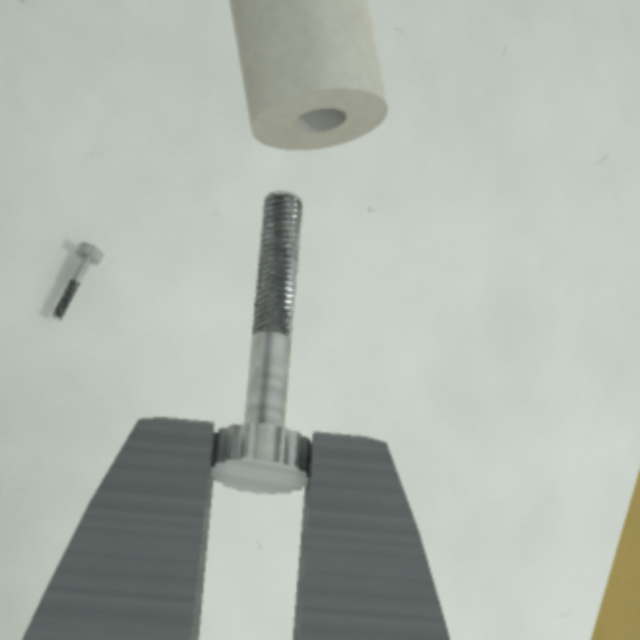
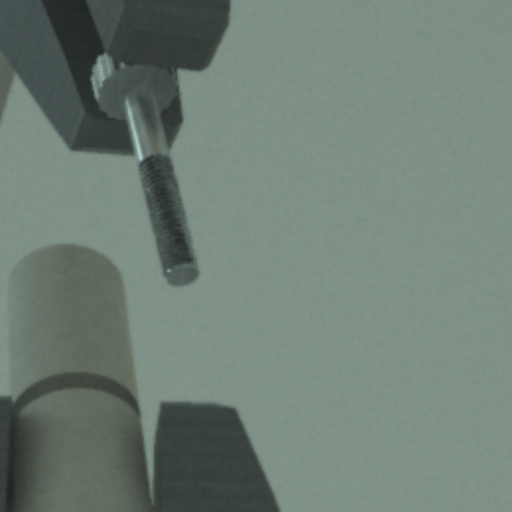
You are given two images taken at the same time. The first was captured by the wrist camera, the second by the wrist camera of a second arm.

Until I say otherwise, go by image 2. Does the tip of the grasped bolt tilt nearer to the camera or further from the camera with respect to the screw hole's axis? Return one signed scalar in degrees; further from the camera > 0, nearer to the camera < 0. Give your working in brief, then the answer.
Tip at (182,276)
20 mm back along its center line: (136,89)
If it were straight, that would be at (158,140)
The difference has a component of 58.2 px nearer to the camera
At about 9.98 px/mm, that's 58.2 / 9.98 = 5.8 mm
Its rear end leans asin(5.8 / 20) = 17° that way, so its tip points further from the camera
Answer: +17
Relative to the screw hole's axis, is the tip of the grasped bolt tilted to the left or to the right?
right
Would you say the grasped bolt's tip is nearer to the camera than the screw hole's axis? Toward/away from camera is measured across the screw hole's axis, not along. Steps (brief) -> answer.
Image 2: tip at (182,276), screw hole at (65,293)
Image 1: tip at (283,200), screw hole at (319,120)
Let g be the gap along the axis, d the offset away from image 2's camera, and s the offset to the right in image 2
s ≈ 9.5 mm
In image 2 it looks 0.7 mm out along the axis: 0.62 g - 0.78 d + 0.05 s = 0.7
In image 1 it looks 5.2 mm out along the axis: 0.92 g + 0.2 d + 0.35 s = 5.2
Solving: g = 1.8 mm, d = 1.1 mm
Answer: no
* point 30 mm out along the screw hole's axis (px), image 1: (394,549)
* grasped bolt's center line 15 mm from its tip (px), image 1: (267,383)
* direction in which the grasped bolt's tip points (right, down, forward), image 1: [0.05, -0.95, 0.29]
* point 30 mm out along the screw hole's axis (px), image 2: (49,92)
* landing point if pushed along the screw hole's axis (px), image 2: (184,290)
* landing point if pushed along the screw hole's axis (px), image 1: (279,177)
